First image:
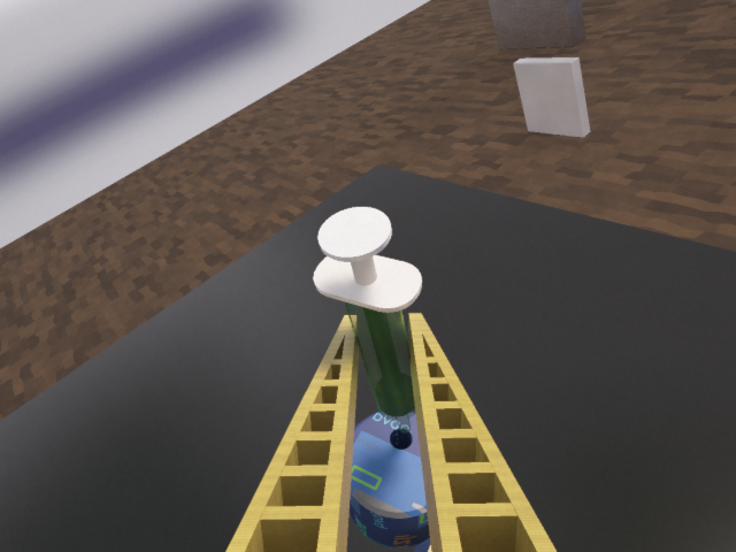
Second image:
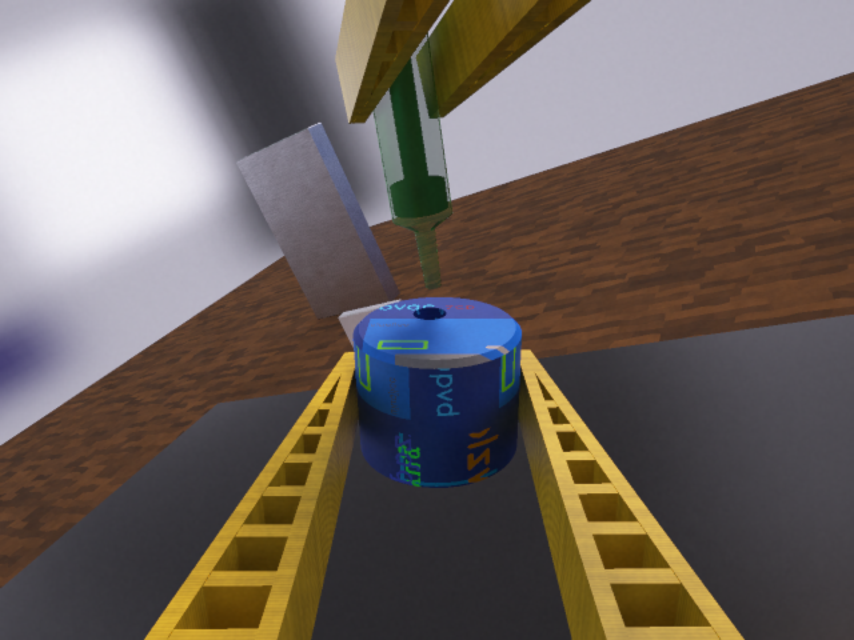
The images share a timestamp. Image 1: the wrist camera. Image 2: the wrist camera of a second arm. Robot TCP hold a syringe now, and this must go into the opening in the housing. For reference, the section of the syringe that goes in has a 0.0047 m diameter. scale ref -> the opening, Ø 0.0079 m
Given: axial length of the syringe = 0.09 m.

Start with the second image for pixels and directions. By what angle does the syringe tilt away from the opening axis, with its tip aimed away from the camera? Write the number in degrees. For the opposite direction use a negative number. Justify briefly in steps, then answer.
Tip at (433, 285)
30 mm back along its center line: (413, 158)
If it were straight, that would be at (431, 155)
The difference has a component of 1.0 px towards the camera
At about 0.7 px/mm, that's 1.0 / 0.7 = 1.4 mm
Its rear end leans asin(1.4 / 30) = 3° that way, so its tip points away from the camera
Answer: 3
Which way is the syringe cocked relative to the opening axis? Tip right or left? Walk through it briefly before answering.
Tip at (433, 285)
30 mm back along its center line: (413, 158)
If it were straight, that would be at (431, 155)
The difference has a component of 18.1 px left
At about 4.64 px/mm, that's 18.1 / 4.64 = 3.9 mm
Its rear end leans asin(3.9 / 30) = 7° that way, so its tip points right
Answer: right
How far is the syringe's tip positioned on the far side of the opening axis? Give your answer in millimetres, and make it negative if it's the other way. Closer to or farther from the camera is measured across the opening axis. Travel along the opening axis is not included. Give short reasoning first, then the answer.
The second image: tip at (433, 285), opening at (429, 313)
The first image: tip at (405, 428), opening at (401, 438)
Let g be the gap along the axis, d the offset away from the second image's camera, and s the offset to the right in the second image
s ≈ 1.0 mm
In the second image it looks 6.5 mm out along the axis: 0.93 g + 0.38 d = 6.5
In the first image it looks 3.5 mm out along the axis: 0.45 g + 0.83 d - 0.33 s = 3.5
Solving: g = 6.6 mm, d = 1.1 mm
Answer: 1.1
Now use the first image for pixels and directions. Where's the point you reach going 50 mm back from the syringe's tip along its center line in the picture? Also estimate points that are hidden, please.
(382, 338)
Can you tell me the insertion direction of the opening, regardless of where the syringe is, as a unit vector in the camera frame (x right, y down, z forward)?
[0.04, 0.68, 0.73]
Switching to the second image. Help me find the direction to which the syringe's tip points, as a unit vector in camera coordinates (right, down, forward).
[0.15, 0.89, 0.43]
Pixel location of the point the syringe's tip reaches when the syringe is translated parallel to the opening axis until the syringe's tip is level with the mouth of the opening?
(433, 311)
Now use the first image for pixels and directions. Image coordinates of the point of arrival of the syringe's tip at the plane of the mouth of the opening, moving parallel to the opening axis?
(404, 437)
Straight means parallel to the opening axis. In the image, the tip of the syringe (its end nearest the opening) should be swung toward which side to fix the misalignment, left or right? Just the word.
left
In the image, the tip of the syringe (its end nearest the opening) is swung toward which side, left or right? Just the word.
right
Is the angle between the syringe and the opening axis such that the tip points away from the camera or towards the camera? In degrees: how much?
0°
